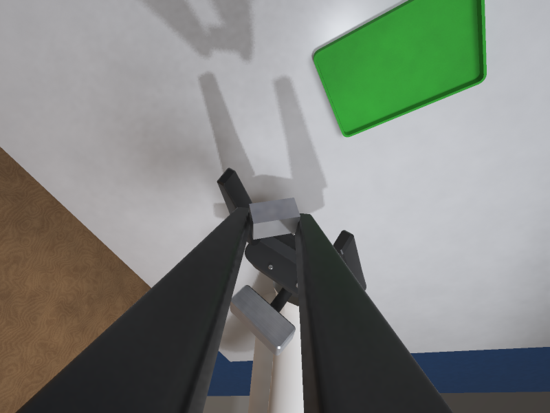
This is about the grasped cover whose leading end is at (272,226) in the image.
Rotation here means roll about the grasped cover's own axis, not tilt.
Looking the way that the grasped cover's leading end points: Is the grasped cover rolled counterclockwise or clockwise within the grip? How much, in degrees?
counterclockwise, 17.8°
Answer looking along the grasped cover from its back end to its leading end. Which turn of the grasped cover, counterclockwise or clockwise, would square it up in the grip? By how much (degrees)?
clockwise, 17.8°
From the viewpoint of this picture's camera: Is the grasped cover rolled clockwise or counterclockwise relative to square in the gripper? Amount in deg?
counterclockwise, 17.8°
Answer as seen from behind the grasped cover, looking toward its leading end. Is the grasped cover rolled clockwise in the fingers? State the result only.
no
